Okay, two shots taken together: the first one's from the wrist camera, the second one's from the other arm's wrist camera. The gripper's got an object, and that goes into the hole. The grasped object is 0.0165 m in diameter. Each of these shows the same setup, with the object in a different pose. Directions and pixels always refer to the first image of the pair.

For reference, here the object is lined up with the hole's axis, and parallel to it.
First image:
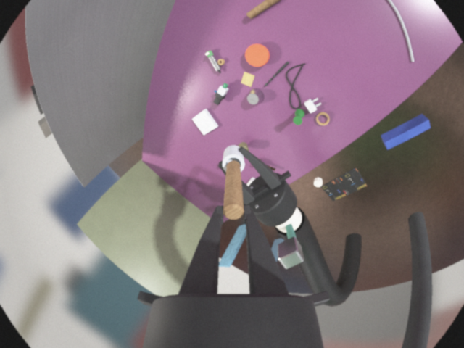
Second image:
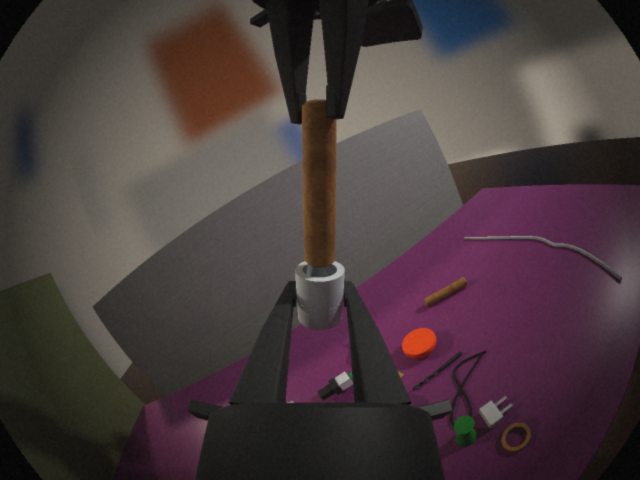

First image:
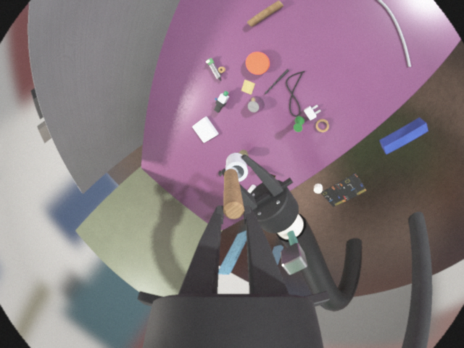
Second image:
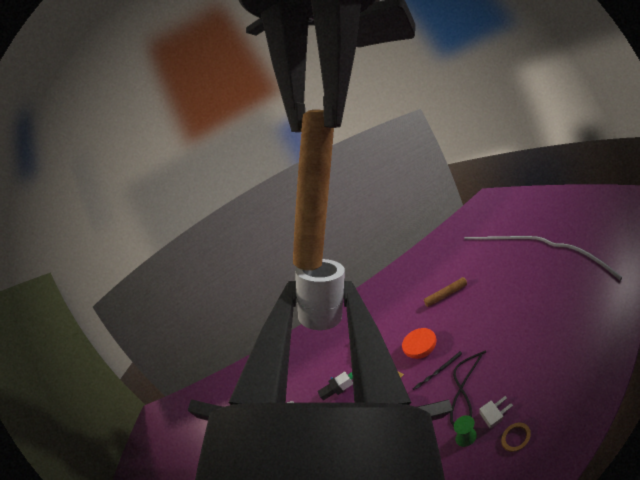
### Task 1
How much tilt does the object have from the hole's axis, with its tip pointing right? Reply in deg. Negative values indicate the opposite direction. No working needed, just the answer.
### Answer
-1.9

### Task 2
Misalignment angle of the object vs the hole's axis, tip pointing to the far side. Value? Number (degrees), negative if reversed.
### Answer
+5.9
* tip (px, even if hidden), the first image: (230, 174)
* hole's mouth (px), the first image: (236, 172)
